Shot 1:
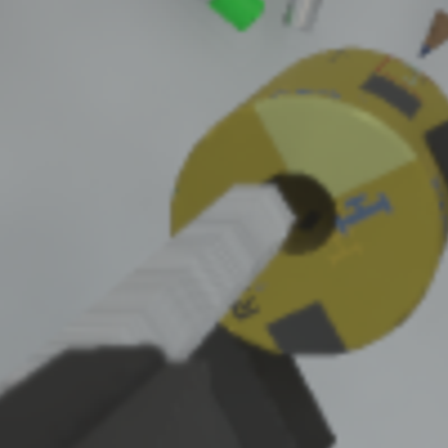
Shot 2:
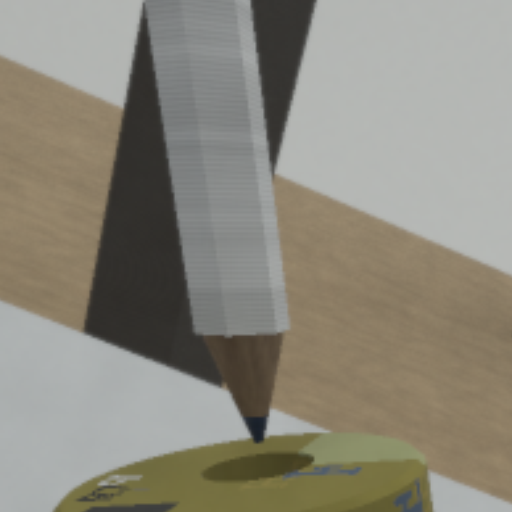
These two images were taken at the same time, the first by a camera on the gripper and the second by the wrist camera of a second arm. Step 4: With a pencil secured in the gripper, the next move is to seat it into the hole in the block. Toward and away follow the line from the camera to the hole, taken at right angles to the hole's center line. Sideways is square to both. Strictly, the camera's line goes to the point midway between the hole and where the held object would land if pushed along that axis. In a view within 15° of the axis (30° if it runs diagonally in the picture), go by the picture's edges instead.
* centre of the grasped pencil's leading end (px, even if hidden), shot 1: (274, 200)
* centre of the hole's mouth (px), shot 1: (294, 213)
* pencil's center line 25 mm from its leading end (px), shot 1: (236, 238)
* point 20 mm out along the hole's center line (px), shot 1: (263, 253)
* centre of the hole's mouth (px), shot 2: (259, 466)
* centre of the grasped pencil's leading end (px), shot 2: (258, 441)
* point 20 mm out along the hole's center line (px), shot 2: (222, 287)
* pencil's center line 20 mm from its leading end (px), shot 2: (234, 265)
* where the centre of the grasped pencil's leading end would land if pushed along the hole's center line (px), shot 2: (262, 459)
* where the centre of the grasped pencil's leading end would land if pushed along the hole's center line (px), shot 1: (278, 196)

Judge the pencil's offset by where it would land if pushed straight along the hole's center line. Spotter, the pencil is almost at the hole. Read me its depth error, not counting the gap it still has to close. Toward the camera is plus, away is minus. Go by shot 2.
-3 mm

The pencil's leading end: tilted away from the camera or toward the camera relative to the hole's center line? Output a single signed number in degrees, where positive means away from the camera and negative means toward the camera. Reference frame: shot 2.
-1

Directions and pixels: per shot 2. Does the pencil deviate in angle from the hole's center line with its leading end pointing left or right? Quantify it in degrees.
left, 3°

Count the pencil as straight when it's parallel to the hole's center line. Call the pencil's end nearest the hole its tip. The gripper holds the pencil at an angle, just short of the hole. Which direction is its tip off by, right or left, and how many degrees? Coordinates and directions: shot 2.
Left, 3 degrees

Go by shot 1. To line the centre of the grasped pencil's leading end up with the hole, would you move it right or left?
right

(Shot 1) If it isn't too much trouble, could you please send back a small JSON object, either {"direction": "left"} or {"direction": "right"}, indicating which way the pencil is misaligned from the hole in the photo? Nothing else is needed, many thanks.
{"direction": "left"}
